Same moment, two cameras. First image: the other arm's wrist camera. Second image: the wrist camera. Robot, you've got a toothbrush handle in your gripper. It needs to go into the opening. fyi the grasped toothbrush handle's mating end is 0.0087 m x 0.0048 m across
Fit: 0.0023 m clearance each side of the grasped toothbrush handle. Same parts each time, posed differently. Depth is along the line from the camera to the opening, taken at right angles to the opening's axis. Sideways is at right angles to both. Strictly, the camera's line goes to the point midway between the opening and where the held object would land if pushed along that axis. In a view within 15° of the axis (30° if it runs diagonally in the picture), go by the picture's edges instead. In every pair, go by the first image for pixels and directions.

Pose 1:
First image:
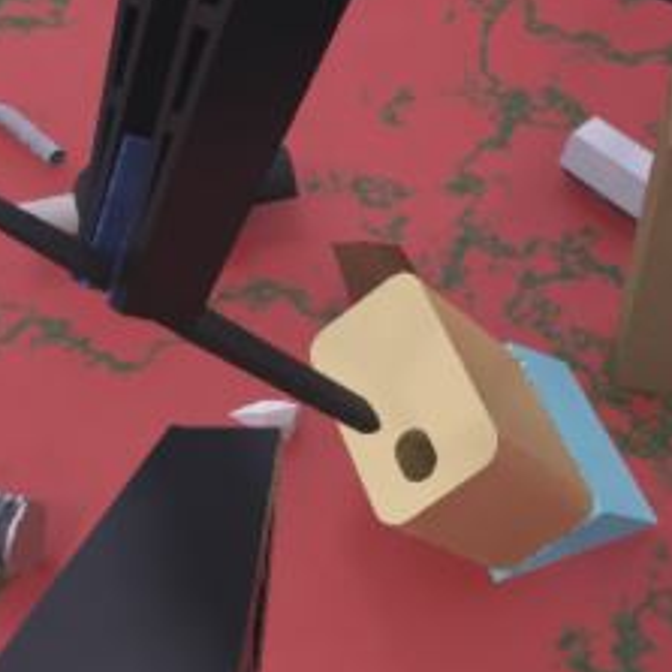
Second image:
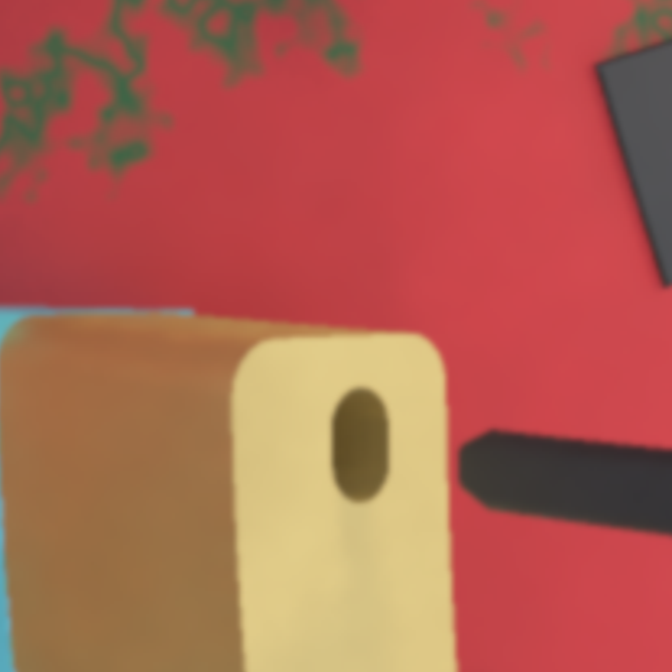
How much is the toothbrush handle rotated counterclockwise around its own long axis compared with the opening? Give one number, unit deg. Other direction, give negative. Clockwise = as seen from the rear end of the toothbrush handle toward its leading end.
0

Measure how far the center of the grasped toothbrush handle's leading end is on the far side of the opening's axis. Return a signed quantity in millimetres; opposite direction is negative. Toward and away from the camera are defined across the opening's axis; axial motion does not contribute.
-0.7

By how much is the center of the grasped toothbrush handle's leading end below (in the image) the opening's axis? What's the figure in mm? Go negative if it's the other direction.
-1.9

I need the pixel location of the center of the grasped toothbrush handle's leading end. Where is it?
[373, 421]

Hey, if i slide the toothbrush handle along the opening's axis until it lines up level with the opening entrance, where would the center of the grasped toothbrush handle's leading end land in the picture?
[422, 448]

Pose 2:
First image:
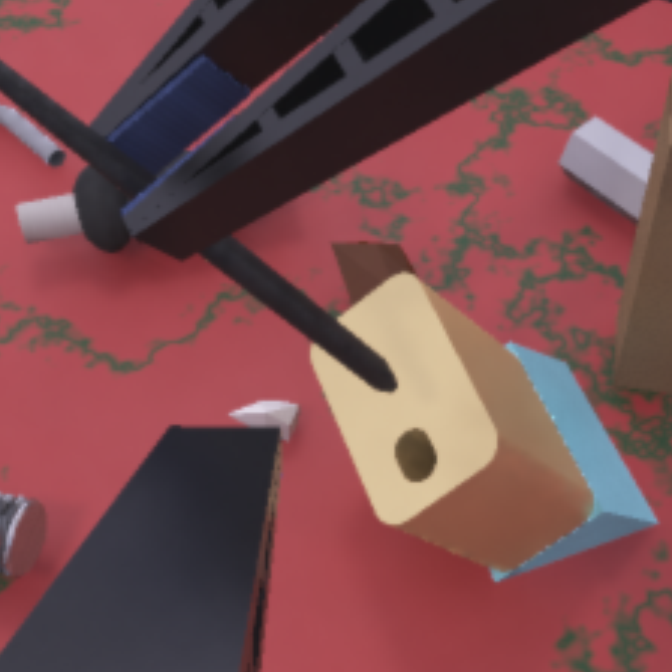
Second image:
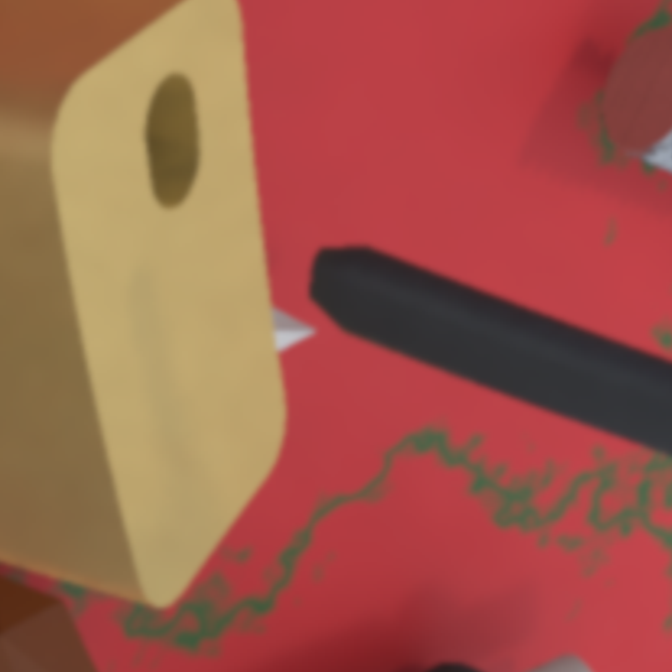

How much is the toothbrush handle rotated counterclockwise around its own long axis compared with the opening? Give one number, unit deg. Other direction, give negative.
0

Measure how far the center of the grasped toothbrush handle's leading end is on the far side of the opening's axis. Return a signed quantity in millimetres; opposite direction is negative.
-0.4

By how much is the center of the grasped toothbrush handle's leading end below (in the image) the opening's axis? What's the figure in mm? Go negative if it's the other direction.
-10.7

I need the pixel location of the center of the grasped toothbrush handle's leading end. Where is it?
[391, 383]

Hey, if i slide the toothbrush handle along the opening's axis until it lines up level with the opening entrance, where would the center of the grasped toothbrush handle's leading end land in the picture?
[441, 414]

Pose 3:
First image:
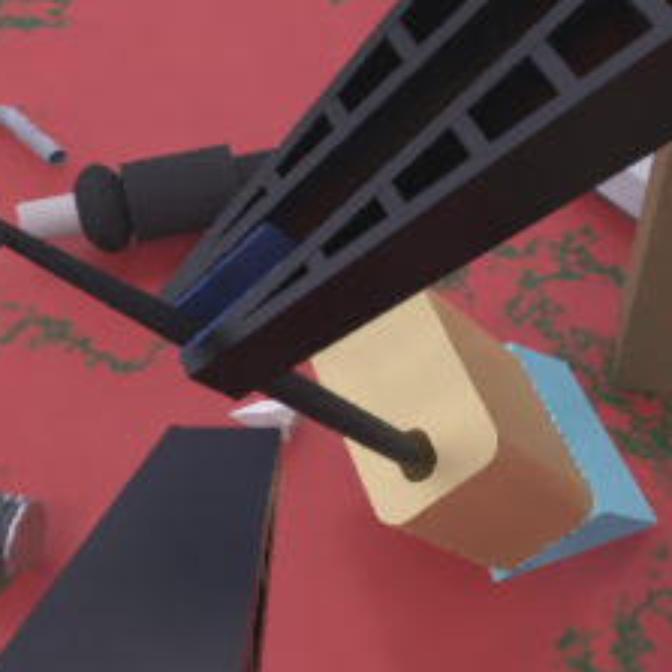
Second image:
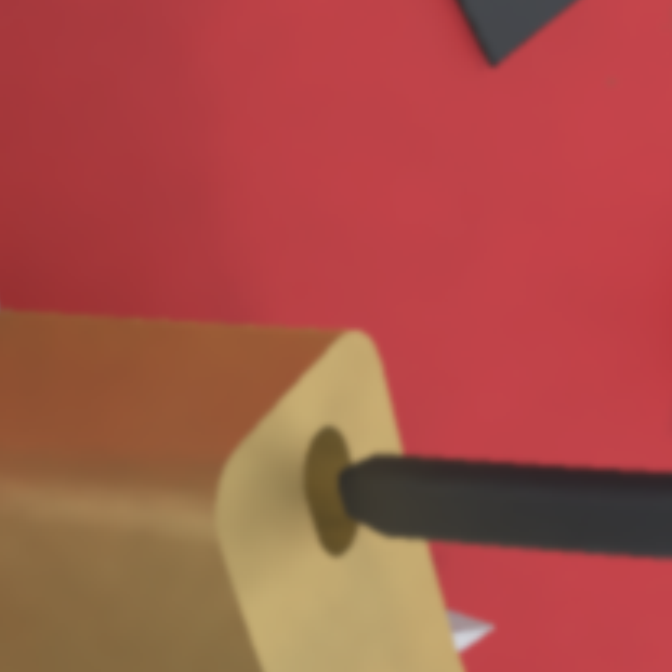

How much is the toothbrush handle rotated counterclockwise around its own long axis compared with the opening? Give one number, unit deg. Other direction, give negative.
0

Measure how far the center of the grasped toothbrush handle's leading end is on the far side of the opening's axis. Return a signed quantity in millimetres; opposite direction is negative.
0.1

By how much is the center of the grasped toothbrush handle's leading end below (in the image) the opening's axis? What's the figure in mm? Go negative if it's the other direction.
0.2

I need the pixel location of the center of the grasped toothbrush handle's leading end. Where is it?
[411, 453]

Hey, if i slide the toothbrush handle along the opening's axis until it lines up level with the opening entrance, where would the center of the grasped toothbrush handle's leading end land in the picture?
[414, 455]
